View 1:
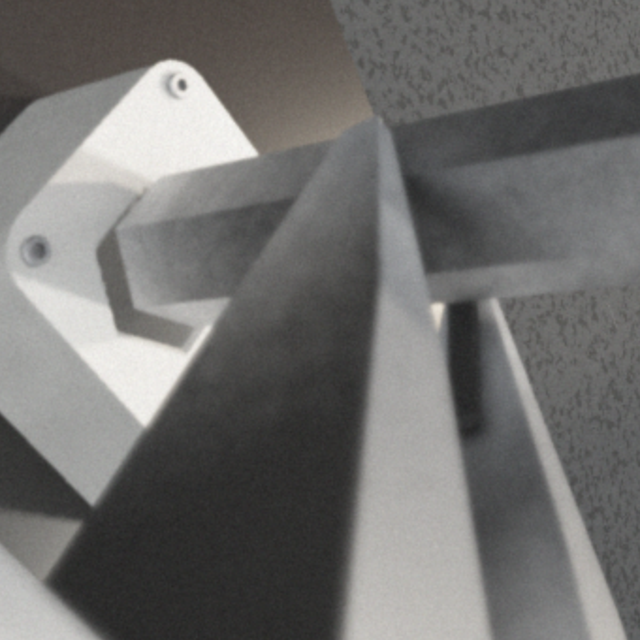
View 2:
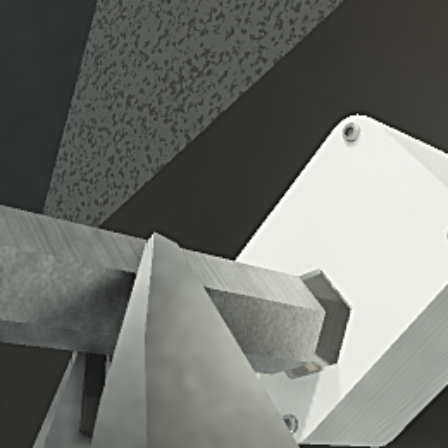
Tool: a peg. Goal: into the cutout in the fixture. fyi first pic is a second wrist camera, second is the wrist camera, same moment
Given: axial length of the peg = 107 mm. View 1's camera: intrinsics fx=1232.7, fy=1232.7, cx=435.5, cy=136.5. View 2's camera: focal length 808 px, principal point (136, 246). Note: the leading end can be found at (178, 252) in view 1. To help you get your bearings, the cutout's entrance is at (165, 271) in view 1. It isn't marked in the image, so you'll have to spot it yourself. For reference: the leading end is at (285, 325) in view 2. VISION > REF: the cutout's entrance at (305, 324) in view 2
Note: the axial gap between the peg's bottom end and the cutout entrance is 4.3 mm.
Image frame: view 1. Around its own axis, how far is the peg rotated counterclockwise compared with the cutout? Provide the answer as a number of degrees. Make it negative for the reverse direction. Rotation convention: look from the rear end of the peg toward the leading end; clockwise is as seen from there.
0

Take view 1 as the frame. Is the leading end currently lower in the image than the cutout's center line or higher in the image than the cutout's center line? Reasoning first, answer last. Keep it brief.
Leading end at (178, 252), cutout at (165, 271)
Gap along the axis ≈ 4.3 mm
Pushed straight in, it lands at (160, 254)
Its miss has a component of 16.9 px up in the image
Scale that way ≈ 6.13 px/mm
Offset = 16.9 / 6.13 = 2.8 mm
Final answer: Higher

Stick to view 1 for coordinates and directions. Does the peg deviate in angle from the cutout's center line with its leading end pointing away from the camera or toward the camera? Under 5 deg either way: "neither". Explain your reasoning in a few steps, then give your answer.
If it were straight, the peg would be seen about 40° from end-on
It's seen about 40° from end-on
Its rear end leans 40 - 40 = 0°
Final answer: neither
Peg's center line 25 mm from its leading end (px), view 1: (287, 235)
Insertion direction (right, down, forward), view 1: [-0.78, 0.16, 0.61]
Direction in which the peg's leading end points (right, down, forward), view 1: [-0.78, 0.16, 0.61]
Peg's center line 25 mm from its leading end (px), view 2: (212, 312)
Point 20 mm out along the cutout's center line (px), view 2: (249, 314)
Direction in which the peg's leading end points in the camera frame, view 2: [0.77, 0.18, 0.61]
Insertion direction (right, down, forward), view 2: [0.77, 0.18, 0.61]
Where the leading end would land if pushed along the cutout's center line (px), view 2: (296, 327)
